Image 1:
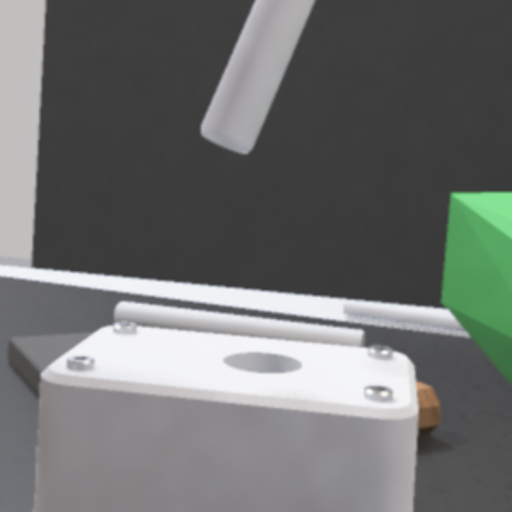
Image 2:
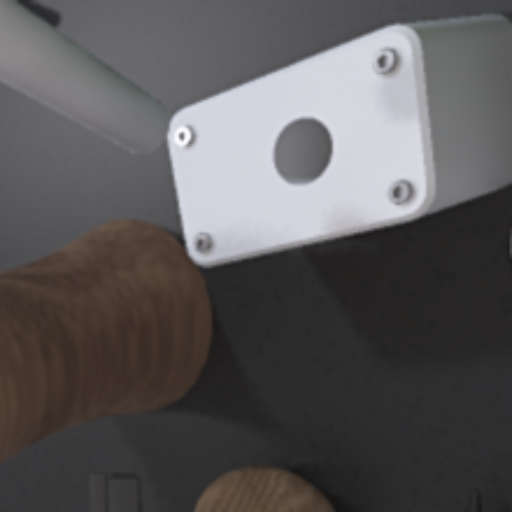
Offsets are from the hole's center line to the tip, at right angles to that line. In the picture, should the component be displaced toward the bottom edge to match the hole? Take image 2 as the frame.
Yes
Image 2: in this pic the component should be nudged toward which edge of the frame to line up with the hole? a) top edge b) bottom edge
b
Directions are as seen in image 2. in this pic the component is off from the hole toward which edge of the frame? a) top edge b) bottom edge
a
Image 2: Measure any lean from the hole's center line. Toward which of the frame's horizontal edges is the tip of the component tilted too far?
Toward the bottom edge
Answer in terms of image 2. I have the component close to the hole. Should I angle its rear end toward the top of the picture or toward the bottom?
Bottom
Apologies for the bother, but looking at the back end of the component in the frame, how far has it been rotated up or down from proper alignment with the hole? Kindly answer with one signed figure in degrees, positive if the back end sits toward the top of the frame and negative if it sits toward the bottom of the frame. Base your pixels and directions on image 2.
+15°
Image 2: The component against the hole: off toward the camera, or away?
away
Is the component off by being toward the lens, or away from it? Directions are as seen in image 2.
Away from the lens, 11.2 mm.
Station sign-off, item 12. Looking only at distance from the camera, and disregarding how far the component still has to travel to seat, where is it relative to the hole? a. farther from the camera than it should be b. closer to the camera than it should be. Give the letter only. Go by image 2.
a
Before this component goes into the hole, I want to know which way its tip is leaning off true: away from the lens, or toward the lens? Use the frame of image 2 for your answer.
Away from the lens
